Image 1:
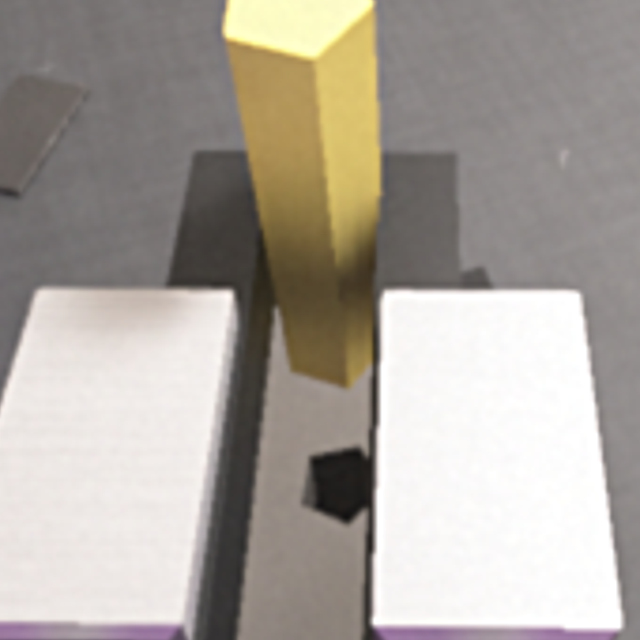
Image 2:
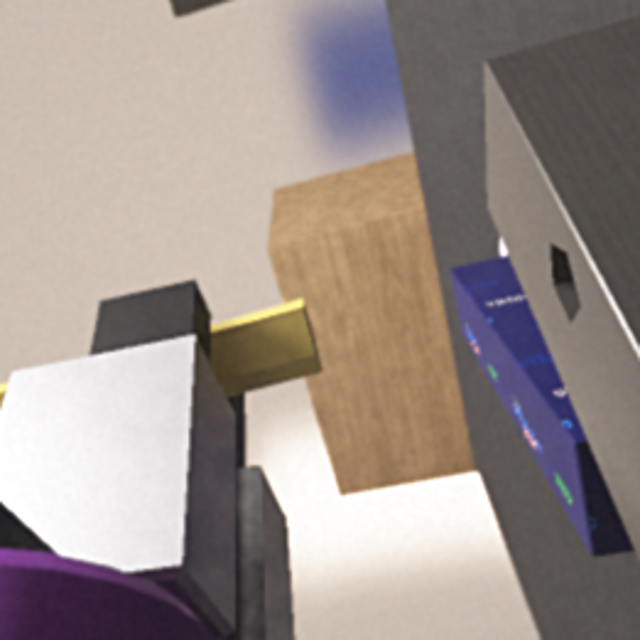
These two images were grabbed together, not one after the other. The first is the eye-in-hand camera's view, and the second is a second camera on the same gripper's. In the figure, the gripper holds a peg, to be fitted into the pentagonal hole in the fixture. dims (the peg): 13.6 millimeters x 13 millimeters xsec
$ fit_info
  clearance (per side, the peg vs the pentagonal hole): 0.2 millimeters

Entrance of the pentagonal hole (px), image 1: [341, 483]
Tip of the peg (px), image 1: [335, 344]
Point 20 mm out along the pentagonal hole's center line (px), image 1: [335, 424]
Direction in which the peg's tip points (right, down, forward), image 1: [0.00, 0.63, 0.77]
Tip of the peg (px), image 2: [311, 334]
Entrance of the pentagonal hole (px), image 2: [563, 282]
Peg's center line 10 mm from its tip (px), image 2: [257, 349]
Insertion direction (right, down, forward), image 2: [0.95, -0.23, -0.19]
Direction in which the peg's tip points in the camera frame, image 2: [0.95, -0.27, -0.16]
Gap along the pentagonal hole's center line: 42 mm
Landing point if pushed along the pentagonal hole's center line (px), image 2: [563, 276]
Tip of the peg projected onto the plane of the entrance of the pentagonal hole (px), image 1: [347, 482]
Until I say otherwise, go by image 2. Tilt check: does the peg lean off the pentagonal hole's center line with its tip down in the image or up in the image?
Up
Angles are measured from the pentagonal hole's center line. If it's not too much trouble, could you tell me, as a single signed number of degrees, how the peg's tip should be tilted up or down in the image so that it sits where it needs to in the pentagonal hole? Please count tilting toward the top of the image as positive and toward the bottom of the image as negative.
-2.7°
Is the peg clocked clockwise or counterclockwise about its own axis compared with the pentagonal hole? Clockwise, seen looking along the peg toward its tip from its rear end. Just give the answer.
Counterclockwise
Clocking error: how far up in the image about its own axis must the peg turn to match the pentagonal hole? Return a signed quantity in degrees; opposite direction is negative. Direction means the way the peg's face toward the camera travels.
-5.3
